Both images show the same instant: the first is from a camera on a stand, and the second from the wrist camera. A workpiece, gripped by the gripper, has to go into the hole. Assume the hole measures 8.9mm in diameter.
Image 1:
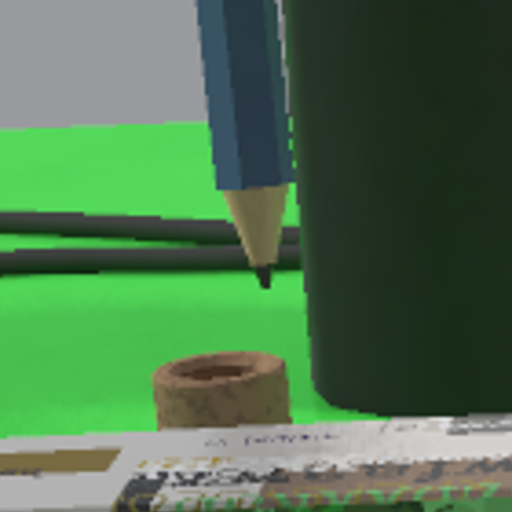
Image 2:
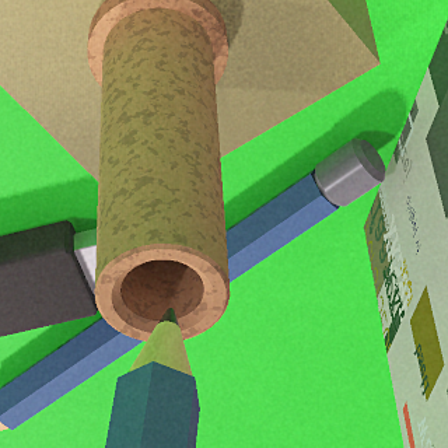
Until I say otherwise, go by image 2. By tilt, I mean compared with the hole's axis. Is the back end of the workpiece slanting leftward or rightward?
It slants leftward.
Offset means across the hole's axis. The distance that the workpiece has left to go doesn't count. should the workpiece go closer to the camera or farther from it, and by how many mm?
farther from the camera, 5.7 mm
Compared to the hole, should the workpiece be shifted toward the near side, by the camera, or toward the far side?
Toward the far side, 5.7 mm.
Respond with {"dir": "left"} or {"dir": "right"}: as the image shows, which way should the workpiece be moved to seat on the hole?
{"dir": "left"}
